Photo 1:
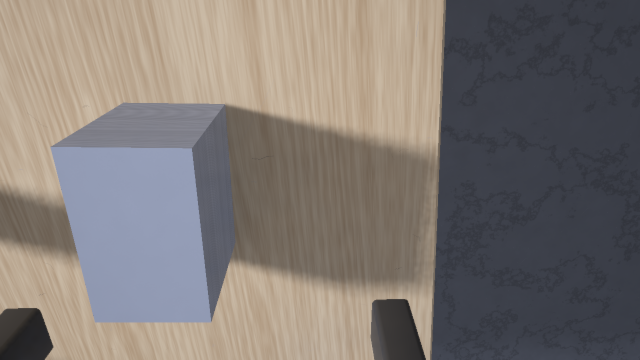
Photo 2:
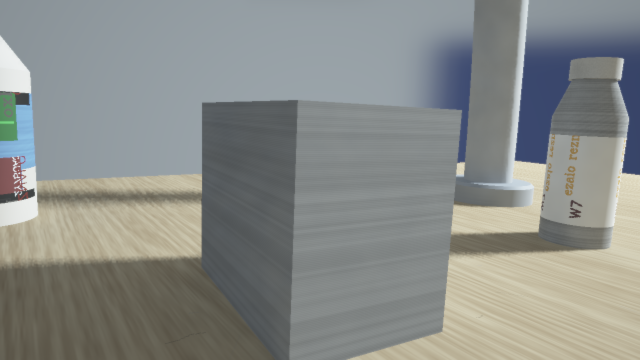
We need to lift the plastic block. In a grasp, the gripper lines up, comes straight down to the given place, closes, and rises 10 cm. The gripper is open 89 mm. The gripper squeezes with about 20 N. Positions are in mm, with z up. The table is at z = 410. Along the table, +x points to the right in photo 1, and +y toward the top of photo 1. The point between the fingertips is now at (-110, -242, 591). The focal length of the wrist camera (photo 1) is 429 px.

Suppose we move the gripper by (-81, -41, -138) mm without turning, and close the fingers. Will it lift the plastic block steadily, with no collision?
No.

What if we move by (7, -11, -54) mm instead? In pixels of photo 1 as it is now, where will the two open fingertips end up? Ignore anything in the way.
(147, 252) and (368, 246)
